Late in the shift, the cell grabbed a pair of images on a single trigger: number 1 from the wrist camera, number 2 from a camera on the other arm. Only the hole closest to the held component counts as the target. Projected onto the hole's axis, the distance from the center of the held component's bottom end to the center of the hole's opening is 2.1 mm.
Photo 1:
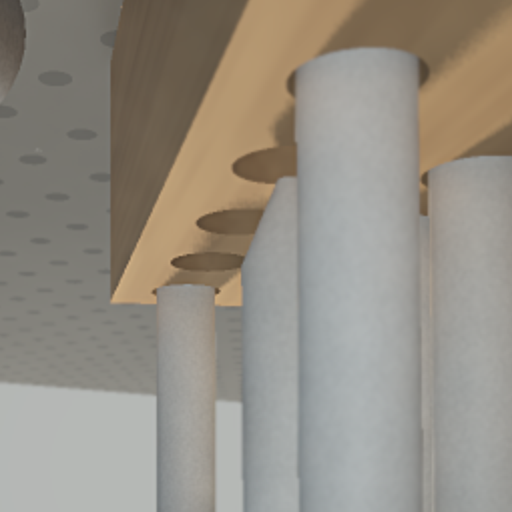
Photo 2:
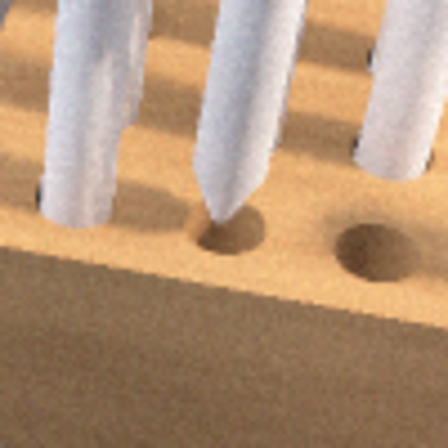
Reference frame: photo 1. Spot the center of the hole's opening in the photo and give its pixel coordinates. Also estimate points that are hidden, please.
(287, 166)
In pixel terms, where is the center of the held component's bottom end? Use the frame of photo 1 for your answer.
(288, 180)
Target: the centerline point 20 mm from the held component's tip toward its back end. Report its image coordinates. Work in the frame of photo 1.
(290, 344)
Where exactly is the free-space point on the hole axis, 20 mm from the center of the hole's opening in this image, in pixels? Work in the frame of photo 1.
(288, 328)
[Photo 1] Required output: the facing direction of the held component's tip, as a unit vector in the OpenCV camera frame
[0.00, -1.00, 0.02]
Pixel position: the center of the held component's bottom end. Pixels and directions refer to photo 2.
(220, 215)
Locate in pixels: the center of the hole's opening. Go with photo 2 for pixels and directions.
(224, 225)
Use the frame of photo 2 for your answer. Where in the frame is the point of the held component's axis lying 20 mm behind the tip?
(238, 120)
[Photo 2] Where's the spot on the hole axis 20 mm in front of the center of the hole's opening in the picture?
(242, 132)
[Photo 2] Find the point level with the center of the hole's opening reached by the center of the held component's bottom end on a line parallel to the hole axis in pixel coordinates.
(218, 224)
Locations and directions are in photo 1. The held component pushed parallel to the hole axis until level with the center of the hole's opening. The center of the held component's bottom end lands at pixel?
(288, 163)
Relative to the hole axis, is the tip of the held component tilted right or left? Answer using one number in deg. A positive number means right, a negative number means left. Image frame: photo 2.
0
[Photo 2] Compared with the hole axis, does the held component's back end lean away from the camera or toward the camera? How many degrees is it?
0 degrees
